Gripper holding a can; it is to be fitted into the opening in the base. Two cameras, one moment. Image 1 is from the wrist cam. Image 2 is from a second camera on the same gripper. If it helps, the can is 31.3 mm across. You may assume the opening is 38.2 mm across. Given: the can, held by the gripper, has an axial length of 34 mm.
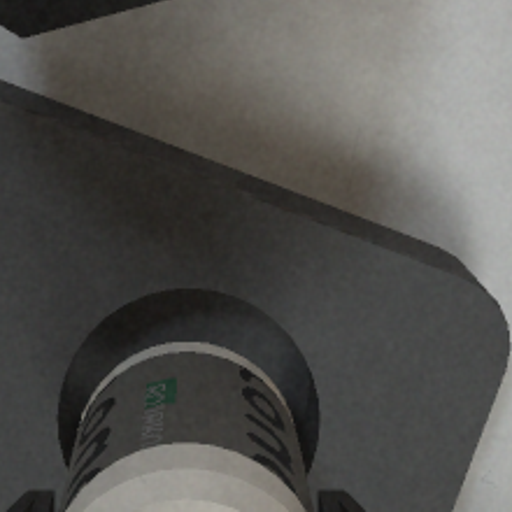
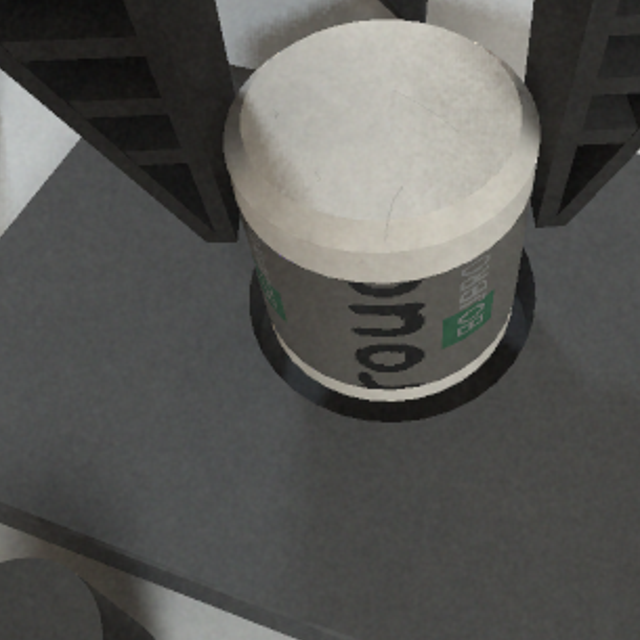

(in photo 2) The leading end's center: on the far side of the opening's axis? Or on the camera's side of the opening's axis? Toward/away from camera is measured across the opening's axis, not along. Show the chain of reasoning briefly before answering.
Photo 2: leading end at (390, 292), opening at (392, 283)
Photo 1: leading end at (187, 444), opening at (188, 419)
Let g be the gap along the axis, d the offset away from photo 2's camera, and s the offset to the right in photo 2
s ≈ -0.2 mm
In photo 2 it looks -1.1 mm out along the axis: 0.53 g + 0.85 d = -1.1
In photo 1 it looks 3.2 mm out along the axis: 0.47 g - 0.88 d + 0.01 s = 3.2
Solving: g = 2.0 mm, d = -2.6 mm
So: Camera's side
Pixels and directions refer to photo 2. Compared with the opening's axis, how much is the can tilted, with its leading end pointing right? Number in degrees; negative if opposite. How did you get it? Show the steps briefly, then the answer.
Leading end at (390, 292)
30 mm back along its center line: (382, 136)
If it were straight, that would be at (383, 136)
The difference has a component of 1.5 px left
At about 9.88 px/mm, that's 1.5 / 9.88 = 0.2 mm
Its back end leans asin(0.2 / 30) = 0° that way
So: 0
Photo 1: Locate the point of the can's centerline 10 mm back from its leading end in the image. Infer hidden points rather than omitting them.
(186, 487)
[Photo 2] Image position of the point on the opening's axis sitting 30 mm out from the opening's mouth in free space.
(385, 131)
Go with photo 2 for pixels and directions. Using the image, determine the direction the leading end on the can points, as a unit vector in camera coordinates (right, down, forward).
[0.02, 0.66, 0.75]
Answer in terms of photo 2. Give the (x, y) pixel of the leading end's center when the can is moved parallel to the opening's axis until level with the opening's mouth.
(391, 300)
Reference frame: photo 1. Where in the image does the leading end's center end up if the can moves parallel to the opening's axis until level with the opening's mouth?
(187, 437)
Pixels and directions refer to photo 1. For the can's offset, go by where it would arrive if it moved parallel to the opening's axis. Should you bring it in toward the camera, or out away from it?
In toward the camera
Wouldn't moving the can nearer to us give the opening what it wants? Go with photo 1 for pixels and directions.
Yes
